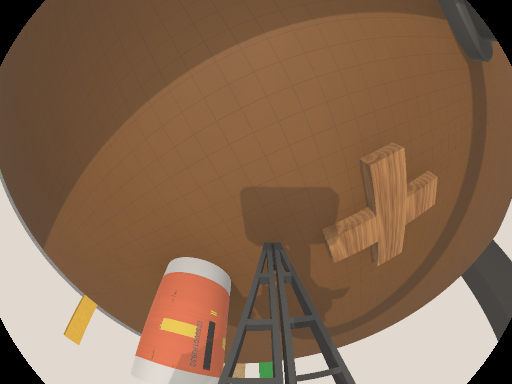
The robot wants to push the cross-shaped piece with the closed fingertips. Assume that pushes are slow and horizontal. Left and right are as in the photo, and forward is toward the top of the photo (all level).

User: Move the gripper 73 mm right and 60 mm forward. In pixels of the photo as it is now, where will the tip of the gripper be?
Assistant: (396, 159)

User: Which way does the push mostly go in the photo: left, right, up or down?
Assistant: right

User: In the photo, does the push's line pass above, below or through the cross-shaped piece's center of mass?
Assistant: Above it

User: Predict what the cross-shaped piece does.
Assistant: It slides, and turns clockwise by about 25° (seen from above).

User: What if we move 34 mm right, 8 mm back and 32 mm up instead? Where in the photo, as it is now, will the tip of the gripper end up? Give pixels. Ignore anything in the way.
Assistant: (333, 289)
